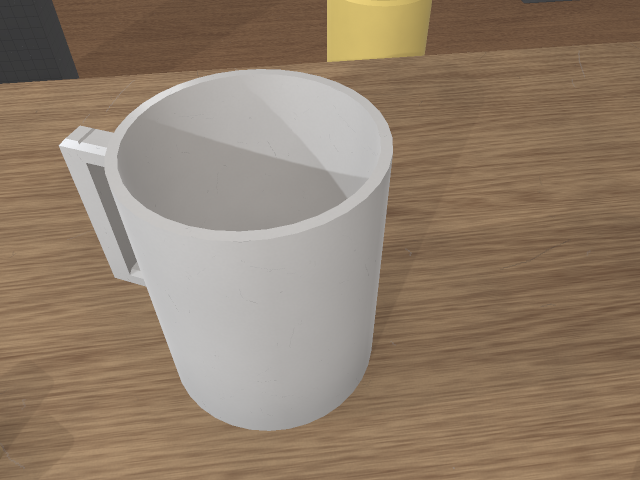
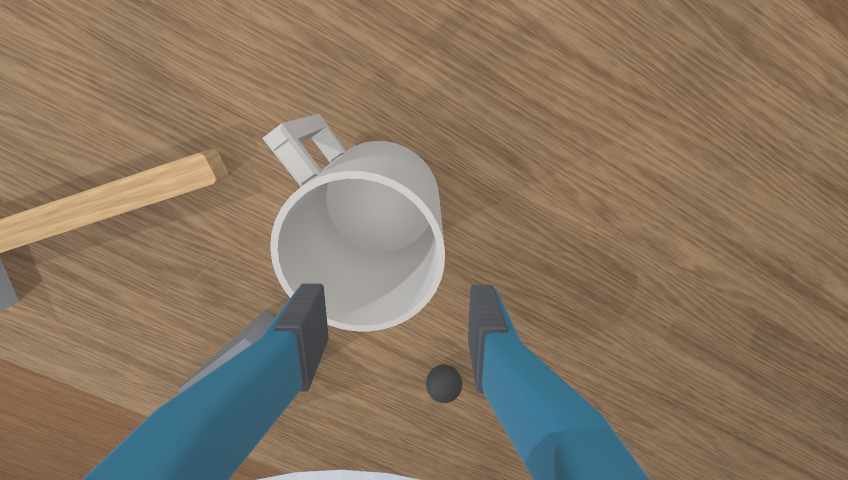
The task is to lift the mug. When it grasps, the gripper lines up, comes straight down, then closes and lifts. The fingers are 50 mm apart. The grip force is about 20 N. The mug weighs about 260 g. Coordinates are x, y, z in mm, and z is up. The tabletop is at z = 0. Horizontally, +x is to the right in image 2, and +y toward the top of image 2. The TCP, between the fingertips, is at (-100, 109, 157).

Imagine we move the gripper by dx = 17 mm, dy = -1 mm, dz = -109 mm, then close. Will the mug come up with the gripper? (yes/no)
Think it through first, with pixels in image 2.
Open fingertips: (397, 219) and (480, 219)
Their height above the table: 48 mm
Way in: clear.
The fingers overlap it by 54 mm from their tips.
Width at the pads: 5 mm
Once gripped, the pads press on it about 5° from head-on.
Weight: about 260 g
Center of mass: (367, 211), 43 mm horizontally from the middle of where it's gripped
The pads can hold that.
Answer: yes
